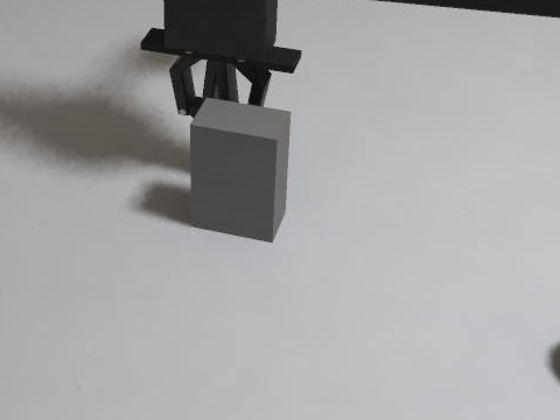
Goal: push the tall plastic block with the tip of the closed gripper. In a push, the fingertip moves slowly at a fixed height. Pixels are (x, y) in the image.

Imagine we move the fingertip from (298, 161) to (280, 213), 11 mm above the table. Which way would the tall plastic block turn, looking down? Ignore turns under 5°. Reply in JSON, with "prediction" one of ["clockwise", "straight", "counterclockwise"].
{"prediction": "clockwise"}

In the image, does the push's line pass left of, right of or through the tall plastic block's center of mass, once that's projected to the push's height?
Right of it

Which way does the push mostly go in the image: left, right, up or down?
down
